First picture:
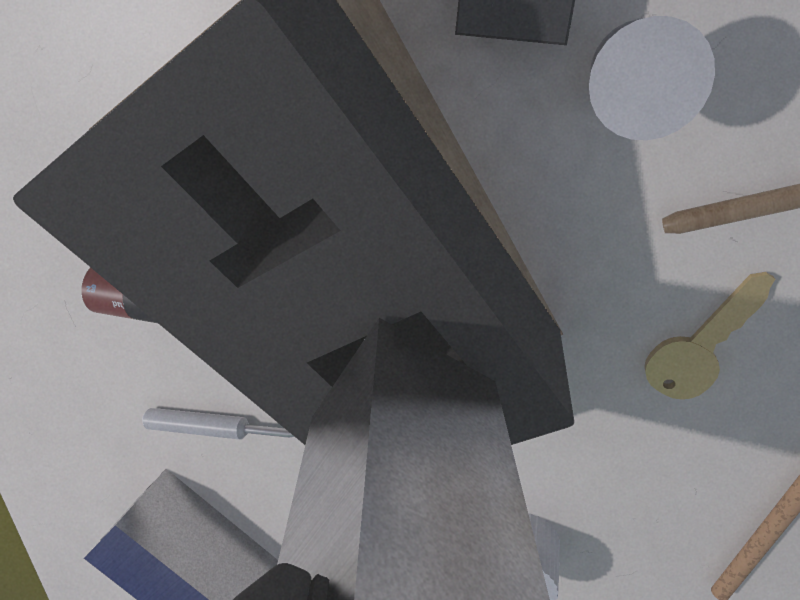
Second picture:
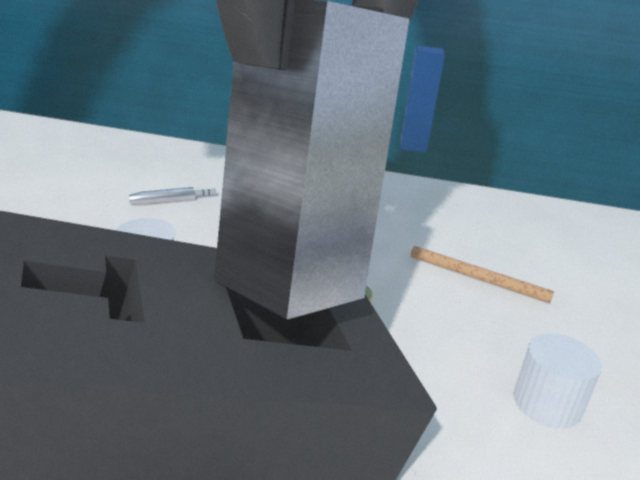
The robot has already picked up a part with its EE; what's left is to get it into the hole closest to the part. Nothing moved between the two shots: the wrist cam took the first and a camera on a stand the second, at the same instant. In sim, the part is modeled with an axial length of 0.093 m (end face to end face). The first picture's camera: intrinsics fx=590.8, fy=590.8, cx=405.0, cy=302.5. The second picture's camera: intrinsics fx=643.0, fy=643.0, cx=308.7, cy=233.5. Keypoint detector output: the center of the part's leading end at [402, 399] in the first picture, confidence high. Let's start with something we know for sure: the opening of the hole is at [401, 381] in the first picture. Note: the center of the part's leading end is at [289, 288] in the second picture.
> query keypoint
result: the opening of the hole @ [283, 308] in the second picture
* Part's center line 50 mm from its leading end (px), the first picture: [401, 542]

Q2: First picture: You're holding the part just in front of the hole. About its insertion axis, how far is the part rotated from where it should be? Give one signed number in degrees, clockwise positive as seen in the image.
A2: -24°

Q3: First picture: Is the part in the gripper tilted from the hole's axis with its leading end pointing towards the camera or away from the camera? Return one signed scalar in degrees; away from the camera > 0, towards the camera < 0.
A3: 16

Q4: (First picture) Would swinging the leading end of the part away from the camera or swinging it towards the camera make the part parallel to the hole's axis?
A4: Towards

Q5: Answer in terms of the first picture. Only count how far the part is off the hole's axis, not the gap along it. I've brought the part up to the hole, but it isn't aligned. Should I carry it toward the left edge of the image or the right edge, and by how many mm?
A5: The left edge, 0.8 mm

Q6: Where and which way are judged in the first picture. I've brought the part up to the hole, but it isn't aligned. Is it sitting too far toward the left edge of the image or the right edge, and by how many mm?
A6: The right edge, 0.8 mm
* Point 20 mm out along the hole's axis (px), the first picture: [394, 438]
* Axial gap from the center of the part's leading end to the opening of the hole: 7.5 mm
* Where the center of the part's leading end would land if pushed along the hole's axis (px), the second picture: [281, 306]
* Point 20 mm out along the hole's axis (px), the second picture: [304, 261]

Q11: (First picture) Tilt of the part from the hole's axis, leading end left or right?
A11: Left
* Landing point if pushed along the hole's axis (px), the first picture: [404, 379]
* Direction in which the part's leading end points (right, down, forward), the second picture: [-0.13, 0.95, 0.27]
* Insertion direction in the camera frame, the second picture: [-0.36, 0.85, 0.39]
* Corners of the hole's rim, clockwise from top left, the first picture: [306, 362], [421, 311], [495, 399], [386, 437]
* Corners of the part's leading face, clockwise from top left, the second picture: [213, 279], [291, 264], [364, 297], [286, 319]
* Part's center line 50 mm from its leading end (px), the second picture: [307, 145]
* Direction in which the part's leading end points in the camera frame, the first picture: [0.00, -0.43, 0.90]

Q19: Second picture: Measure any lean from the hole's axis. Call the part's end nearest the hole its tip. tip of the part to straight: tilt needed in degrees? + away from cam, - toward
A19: +7°

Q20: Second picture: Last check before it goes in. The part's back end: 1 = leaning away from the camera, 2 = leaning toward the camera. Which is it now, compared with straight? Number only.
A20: 1
